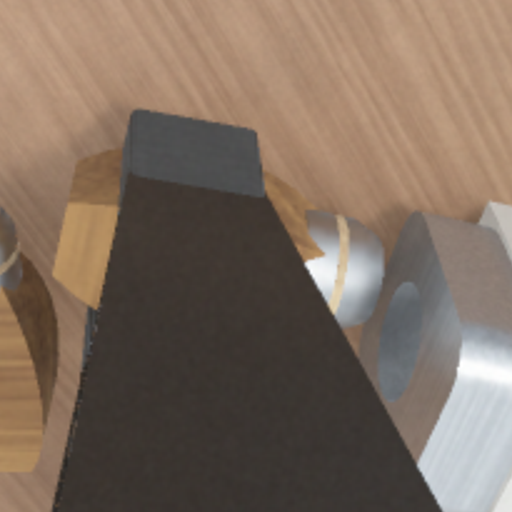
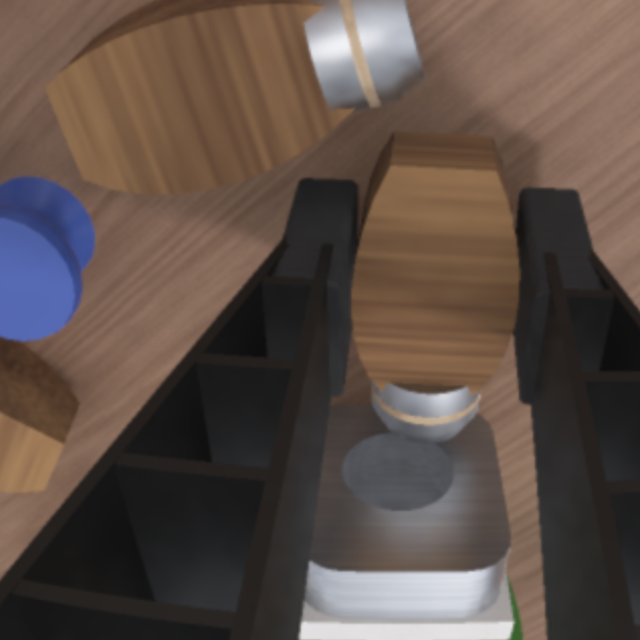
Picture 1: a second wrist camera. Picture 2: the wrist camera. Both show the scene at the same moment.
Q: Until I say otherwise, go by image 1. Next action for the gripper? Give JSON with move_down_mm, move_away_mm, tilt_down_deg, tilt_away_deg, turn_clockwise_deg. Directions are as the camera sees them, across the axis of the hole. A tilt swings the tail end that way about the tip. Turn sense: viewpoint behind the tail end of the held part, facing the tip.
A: {"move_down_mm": 8.5, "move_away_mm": -4.3, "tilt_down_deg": -1, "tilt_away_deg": 1, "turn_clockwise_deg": 0}
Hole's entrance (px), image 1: (398, 340)
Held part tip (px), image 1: (368, 278)
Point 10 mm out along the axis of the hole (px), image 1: (337, 327)
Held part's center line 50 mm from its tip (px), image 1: (65, 217)
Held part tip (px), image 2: (424, 414)
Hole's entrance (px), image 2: (398, 470)
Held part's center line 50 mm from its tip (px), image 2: (443, 151)
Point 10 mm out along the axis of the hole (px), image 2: (401, 426)
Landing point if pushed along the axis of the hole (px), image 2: (422, 436)
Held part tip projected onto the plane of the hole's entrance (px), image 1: (399, 285)
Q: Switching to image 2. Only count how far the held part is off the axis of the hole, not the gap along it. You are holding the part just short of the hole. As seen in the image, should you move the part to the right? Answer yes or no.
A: No
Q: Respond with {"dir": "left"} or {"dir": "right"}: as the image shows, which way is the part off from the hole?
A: {"dir": "right"}
